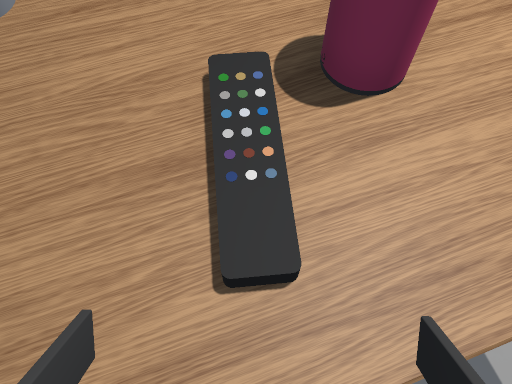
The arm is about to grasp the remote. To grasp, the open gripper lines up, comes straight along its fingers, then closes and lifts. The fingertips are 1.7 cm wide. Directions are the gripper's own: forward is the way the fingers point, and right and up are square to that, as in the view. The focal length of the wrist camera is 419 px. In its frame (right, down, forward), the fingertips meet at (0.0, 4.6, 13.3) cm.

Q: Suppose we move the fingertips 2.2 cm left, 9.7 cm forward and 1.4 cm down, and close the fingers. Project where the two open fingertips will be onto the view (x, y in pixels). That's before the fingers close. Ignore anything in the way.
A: (123, 263) and (309, 266)

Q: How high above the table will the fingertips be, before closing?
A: 1.3 cm

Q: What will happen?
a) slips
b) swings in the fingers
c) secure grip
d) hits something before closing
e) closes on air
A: c

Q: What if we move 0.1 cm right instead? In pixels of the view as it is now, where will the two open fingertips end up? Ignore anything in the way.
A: (96, 333) and (419, 340)

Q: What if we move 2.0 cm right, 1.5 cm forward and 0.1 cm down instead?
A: (167, 314) and (458, 320)
